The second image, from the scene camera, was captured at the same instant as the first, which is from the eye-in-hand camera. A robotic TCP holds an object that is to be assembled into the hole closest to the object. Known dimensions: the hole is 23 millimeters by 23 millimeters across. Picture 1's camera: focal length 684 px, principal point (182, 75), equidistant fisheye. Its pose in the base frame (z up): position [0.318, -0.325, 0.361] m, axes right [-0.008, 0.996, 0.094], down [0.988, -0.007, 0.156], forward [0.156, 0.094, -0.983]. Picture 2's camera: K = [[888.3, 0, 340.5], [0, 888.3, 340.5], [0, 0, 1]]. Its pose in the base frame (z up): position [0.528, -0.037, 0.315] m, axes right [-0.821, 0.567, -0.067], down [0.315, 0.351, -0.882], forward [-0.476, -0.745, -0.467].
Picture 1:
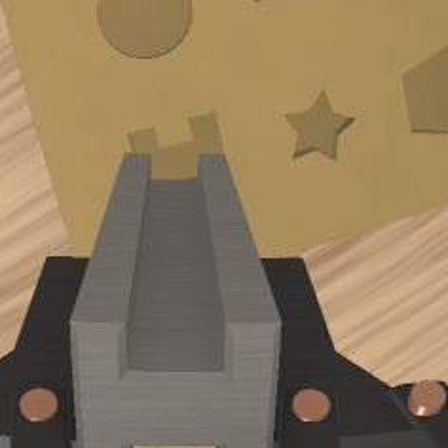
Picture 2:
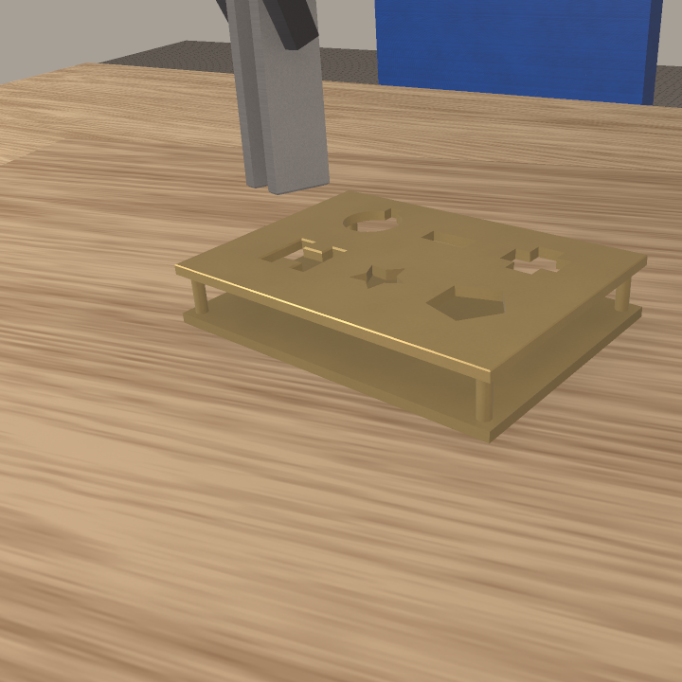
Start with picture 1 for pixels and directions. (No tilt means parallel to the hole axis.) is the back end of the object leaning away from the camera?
no

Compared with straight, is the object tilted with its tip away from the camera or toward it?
It's tilted with its tip away from the camera.

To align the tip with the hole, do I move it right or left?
right

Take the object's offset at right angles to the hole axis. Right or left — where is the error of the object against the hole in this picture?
Left

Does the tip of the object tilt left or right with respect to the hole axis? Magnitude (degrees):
4° right

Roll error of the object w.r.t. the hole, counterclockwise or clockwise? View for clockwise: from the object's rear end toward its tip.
clockwise

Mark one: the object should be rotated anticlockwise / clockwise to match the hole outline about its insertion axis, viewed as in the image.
anticlockwise
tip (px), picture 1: (174, 200)
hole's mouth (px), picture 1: (182, 164)
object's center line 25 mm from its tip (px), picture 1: (174, 237)
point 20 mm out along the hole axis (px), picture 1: (190, 188)
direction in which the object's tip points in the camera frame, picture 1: [-0.01, -0.10, 0.99]
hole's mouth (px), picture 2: (302, 254)
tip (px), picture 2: (288, 185)
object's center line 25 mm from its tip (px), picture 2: (281, 117)
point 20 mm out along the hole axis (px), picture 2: (297, 204)
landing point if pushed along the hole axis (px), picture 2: (294, 251)
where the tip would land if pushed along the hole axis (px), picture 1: (166, 168)

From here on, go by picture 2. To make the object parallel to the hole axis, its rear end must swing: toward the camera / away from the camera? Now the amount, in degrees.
6° toward

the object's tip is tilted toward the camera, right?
yes
